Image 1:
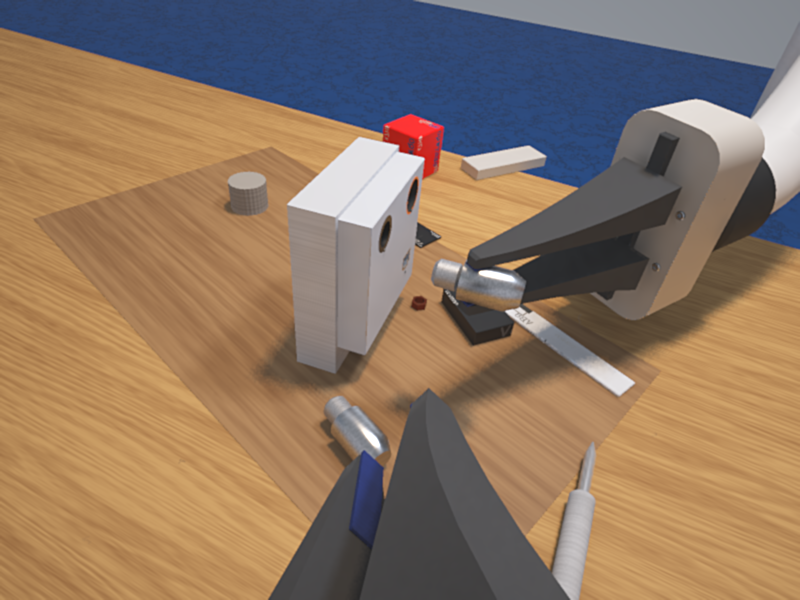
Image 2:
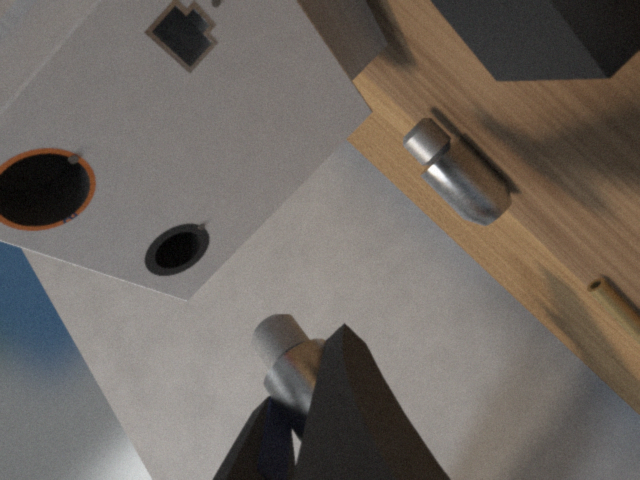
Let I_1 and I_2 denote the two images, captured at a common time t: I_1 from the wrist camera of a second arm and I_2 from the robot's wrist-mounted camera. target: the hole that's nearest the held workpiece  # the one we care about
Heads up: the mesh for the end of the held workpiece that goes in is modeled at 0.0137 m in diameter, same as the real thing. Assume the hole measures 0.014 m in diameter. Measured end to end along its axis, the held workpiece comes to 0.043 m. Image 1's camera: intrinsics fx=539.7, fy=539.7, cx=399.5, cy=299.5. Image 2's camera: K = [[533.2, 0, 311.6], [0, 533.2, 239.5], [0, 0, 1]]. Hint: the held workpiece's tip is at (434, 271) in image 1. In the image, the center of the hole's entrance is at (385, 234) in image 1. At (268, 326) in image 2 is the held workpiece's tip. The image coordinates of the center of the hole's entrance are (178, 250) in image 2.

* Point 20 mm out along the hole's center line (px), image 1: (422, 243)
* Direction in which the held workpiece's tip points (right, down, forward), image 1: [-0.94, -0.27, 0.21]
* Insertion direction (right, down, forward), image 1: [-0.94, -0.27, 0.21]
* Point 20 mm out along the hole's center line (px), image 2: (210, 299)
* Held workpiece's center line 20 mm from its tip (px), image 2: (309, 382)
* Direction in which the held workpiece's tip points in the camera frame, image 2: [-0.56, -0.64, 0.52]
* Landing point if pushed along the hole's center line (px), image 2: (217, 253)
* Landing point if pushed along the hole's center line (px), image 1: (375, 255)
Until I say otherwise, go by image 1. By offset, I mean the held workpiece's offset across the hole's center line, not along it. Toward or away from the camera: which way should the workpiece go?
Away from the camera
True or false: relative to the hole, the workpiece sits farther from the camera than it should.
False
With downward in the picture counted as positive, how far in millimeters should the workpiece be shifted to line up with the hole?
-12 mm
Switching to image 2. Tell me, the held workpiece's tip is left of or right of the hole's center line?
Right
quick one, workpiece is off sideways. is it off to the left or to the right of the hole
to the right
